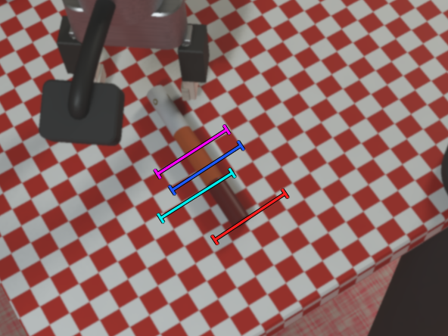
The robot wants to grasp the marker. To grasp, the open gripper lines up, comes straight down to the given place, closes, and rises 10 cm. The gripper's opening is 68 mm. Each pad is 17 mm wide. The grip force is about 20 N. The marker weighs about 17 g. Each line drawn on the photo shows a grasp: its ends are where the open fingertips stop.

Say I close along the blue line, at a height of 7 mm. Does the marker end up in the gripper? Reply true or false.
true
